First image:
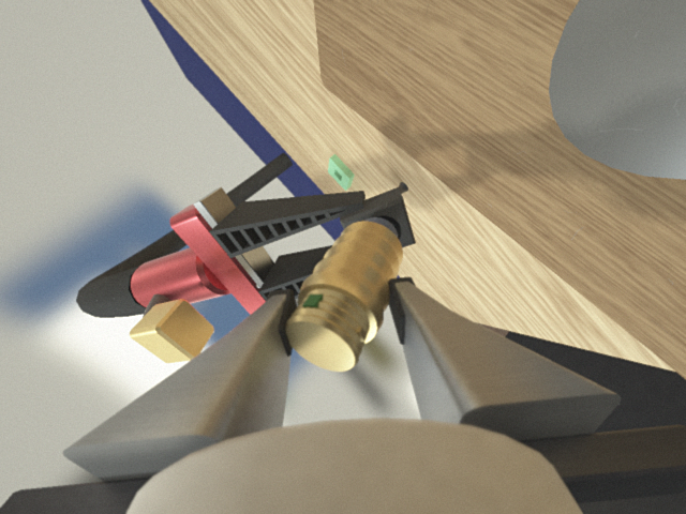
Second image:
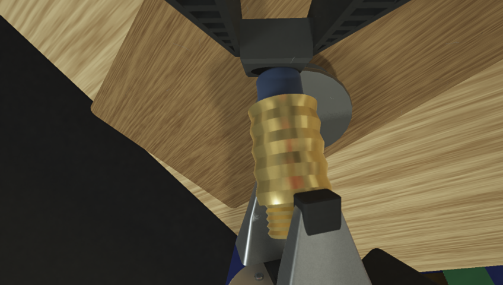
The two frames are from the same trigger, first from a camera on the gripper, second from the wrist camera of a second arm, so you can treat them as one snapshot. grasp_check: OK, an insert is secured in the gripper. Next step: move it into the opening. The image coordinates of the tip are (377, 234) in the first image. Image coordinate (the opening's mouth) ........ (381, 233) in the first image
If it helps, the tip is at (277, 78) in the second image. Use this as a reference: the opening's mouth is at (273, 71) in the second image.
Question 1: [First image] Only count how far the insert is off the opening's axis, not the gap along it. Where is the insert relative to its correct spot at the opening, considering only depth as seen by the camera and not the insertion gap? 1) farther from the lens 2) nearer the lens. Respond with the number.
2
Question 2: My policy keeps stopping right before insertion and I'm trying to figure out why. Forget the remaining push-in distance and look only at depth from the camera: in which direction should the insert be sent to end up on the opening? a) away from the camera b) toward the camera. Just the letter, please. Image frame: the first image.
a
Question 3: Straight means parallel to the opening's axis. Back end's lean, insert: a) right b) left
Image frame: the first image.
b
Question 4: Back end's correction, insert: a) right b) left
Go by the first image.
a
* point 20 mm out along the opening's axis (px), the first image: (386, 253)
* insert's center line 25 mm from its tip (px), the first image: (364, 261)
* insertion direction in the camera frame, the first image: [0.00, -0.55, 0.83]
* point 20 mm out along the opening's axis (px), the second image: (272, 112)
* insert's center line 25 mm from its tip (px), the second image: (284, 126)
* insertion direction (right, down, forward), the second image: [-0.01, -1.00, -0.09]
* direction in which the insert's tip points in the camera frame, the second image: [-0.09, -0.96, 0.26]
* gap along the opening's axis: 0.39 cm
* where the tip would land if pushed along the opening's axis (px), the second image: (278, 70)
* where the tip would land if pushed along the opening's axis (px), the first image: (377, 231)
